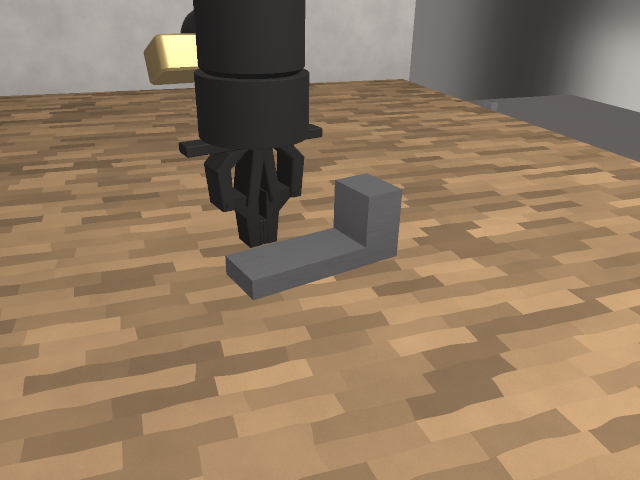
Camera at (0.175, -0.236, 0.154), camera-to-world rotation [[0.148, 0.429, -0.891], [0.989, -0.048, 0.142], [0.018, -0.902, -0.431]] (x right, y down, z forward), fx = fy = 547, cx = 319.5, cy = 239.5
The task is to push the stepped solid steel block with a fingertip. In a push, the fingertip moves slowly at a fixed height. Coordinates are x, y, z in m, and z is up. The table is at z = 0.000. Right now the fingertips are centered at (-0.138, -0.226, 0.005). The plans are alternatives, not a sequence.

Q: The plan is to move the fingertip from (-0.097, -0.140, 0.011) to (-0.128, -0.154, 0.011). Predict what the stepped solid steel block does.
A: It slides, and turns counterclockwise by about 25° (seen from above).

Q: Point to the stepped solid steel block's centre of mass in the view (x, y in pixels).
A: (335, 236)

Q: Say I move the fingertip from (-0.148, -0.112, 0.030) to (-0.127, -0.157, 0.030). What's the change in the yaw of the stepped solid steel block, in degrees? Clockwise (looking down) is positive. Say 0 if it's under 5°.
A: 0

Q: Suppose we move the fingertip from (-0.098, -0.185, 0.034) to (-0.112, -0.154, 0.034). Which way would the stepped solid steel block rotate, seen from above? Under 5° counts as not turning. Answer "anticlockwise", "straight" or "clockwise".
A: anticlockwise

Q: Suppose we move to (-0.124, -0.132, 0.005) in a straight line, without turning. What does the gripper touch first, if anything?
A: The stepped solid steel block
